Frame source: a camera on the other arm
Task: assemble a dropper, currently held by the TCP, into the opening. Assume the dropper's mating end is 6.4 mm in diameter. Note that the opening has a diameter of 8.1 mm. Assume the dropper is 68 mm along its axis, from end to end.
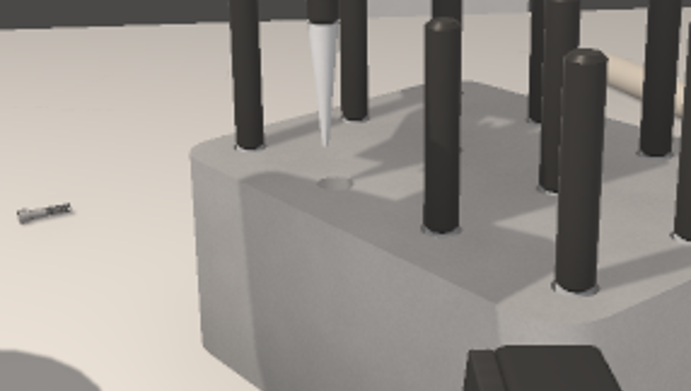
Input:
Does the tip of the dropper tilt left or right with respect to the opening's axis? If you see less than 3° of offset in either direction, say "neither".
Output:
neither
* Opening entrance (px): (335, 183)
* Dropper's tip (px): (325, 145)
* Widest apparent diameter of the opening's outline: 38 px
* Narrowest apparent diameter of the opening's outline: 13 px
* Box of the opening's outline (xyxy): [316, 176, 354, 190]
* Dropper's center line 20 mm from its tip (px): (323, 53)
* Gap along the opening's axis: 9.4 mm
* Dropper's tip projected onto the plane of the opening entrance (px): (326, 186)
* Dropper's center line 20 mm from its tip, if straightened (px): (323, 53)
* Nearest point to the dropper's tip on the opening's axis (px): (334, 142)
